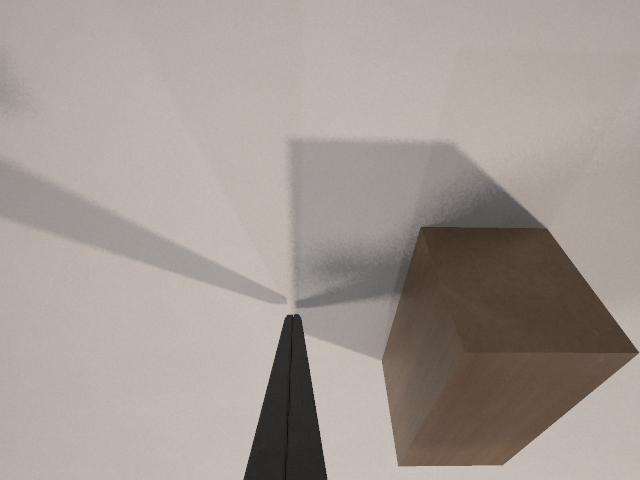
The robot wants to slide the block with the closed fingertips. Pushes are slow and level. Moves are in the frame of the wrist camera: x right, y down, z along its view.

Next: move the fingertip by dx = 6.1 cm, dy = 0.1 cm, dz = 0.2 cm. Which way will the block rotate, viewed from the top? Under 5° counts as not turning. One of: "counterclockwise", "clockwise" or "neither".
neither

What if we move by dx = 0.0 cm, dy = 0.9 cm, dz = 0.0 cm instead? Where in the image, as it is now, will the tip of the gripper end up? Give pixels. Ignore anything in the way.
(293, 341)
